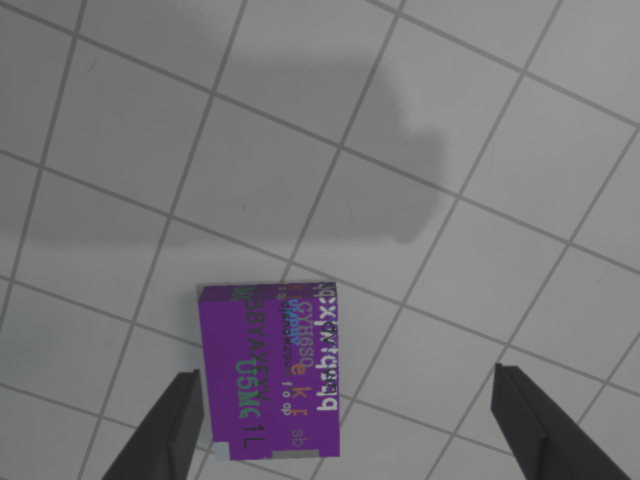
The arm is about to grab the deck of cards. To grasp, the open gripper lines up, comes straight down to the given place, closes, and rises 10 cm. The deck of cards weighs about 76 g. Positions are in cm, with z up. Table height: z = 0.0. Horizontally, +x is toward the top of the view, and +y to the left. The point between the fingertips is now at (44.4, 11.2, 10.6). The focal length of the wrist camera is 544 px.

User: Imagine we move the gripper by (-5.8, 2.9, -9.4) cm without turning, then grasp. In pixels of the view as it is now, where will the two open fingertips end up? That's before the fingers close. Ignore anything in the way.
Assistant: (186, 378) and (357, 375)

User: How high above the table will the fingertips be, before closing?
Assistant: 1.2 cm

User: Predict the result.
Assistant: It's held firmly, and lifts cleanly.

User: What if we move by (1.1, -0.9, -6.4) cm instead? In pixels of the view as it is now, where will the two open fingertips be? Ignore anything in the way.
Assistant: (254, 269) and (466, 266)

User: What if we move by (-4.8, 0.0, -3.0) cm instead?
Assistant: (227, 456) and (452, 451)

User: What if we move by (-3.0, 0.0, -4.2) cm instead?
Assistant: (228, 394) and (448, 389)

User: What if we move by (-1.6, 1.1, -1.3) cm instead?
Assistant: (177, 410) and (437, 404)
